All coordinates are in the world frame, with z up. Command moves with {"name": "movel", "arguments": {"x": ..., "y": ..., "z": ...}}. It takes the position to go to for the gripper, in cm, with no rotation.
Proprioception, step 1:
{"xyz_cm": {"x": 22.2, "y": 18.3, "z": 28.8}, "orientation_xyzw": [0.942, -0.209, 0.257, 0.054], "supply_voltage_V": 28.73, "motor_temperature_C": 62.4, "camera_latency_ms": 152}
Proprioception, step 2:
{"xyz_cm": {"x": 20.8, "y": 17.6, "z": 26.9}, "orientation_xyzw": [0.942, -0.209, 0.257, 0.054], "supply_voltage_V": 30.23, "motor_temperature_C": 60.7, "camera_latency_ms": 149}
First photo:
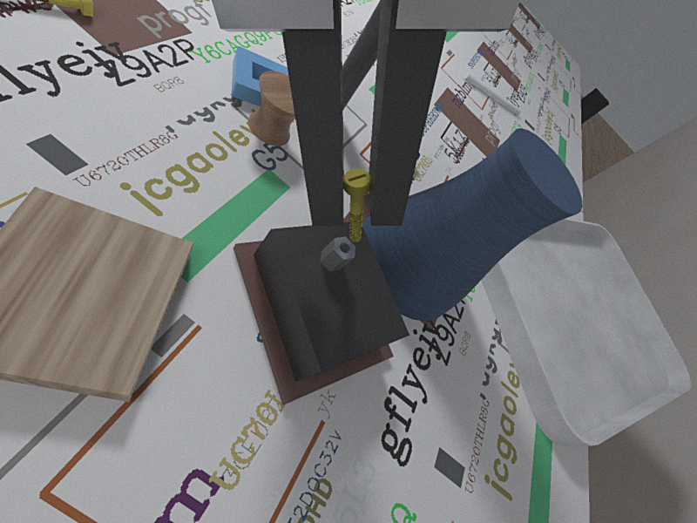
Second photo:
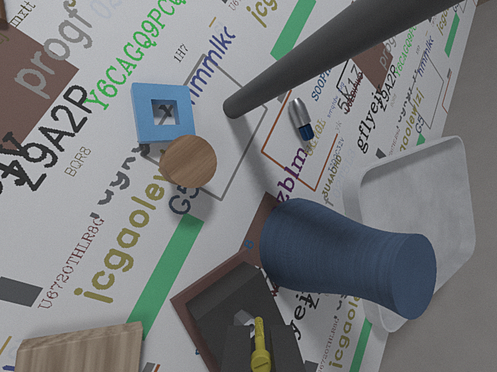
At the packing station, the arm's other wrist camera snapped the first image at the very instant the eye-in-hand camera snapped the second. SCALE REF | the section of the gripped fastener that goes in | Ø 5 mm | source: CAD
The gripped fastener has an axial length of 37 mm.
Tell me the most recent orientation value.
[0.942, -0.209, 0.257, 0.054]
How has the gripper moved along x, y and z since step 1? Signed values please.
{"x": -1.4, "y": -0.7, "z": -1.9}
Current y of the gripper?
17.6
